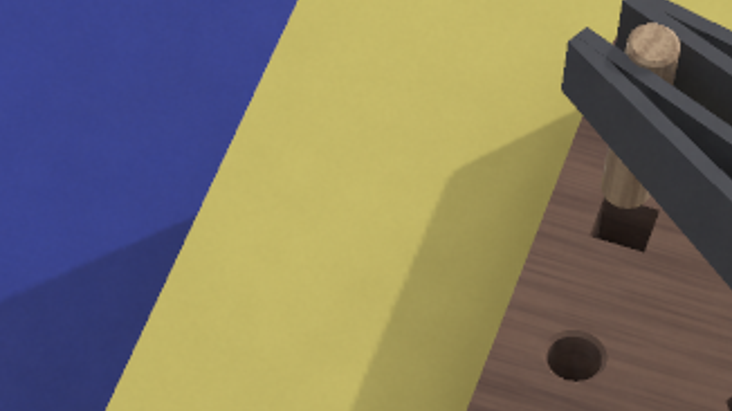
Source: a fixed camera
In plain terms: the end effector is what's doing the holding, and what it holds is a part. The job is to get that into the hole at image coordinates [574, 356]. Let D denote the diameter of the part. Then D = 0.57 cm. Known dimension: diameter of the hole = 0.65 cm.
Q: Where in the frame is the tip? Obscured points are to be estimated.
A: [625, 189]
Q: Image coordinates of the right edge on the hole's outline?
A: [602, 360]
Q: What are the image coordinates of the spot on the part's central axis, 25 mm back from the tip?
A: [650, 60]
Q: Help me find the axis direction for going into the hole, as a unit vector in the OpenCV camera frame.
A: [-0.09, 0.62, 0.78]
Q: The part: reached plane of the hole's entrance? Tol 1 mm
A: no
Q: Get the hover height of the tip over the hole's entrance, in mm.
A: 22.1 mm
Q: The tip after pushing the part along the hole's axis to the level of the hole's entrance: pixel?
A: [605, 308]
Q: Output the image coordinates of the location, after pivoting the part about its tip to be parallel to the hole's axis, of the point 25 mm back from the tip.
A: [650, 43]
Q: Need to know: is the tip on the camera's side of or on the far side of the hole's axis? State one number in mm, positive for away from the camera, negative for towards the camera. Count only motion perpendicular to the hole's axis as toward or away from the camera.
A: 7.6
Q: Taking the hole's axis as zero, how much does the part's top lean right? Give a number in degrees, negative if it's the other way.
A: 1
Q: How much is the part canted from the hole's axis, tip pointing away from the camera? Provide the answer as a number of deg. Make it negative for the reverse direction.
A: 5
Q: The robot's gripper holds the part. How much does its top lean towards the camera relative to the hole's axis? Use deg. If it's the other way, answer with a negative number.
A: 5
